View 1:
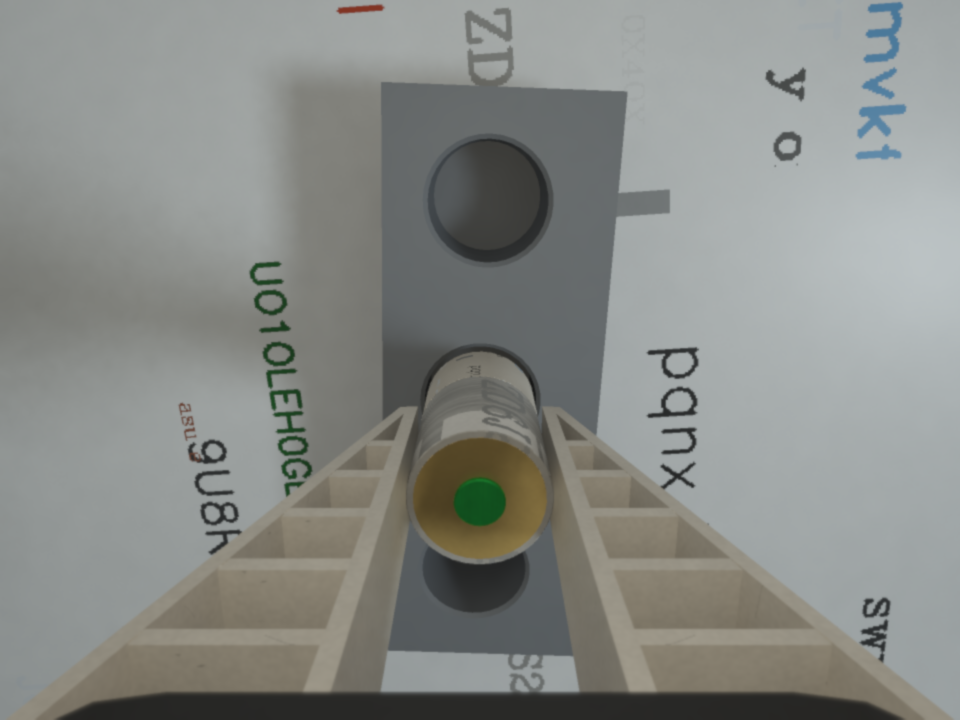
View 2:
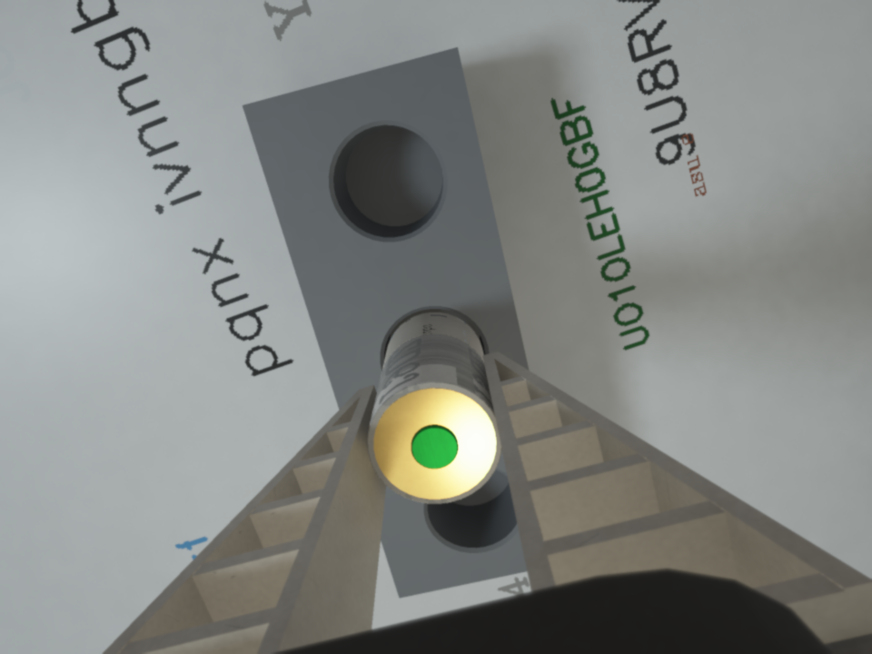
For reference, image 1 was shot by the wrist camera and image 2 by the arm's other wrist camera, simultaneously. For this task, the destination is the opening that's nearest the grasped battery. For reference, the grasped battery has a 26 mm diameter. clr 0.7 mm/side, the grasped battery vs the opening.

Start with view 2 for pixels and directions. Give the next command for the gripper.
It's lined up and straight, so push it straight in.
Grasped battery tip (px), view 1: (480, 402)
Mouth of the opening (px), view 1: (480, 401)
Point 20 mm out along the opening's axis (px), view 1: (480, 432)
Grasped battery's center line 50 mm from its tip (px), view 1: (479, 500)
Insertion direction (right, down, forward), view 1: [0.00, -0.28, 0.96]
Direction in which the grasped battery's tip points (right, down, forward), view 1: [0.00, -0.28, 0.96]
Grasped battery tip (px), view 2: (434, 358)
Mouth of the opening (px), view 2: (434, 359)
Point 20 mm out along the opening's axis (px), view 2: (434, 386)
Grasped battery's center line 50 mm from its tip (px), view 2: (434, 445)
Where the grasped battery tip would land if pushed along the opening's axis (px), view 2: (434, 358)
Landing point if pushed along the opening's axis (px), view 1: (480, 402)

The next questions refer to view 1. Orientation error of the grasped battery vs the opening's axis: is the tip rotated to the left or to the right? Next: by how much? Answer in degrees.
0°
